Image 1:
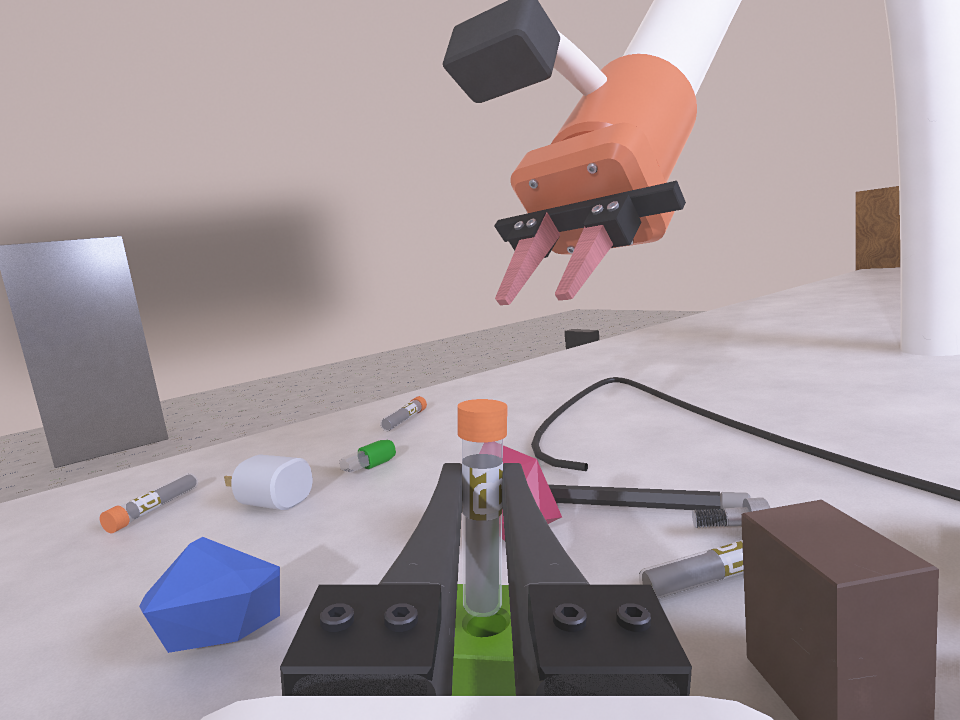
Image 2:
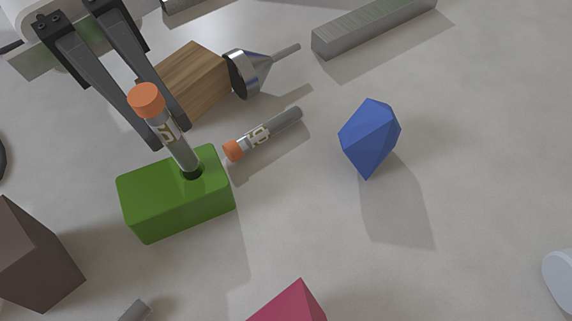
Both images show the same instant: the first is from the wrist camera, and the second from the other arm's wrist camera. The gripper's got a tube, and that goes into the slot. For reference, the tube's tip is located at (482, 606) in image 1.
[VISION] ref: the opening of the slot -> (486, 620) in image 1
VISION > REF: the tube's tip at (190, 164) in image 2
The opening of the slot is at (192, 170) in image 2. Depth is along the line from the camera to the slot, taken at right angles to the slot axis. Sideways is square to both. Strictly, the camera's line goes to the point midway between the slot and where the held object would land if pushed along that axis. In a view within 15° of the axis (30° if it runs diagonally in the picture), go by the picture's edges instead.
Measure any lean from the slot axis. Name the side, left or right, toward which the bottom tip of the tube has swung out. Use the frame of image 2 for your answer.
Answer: right

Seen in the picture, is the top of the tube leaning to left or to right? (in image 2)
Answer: left

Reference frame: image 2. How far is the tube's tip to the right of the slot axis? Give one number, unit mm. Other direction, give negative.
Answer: 0
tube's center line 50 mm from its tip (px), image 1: (482, 441)
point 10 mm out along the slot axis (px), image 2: (188, 160)
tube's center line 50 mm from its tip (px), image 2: (152, 109)
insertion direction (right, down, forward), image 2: [0.02, 0.56, 0.83]
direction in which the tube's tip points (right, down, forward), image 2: [0.12, 0.50, 0.86]
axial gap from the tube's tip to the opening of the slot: 5 mm
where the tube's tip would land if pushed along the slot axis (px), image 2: (192, 169)
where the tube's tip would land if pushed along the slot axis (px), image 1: (484, 622)
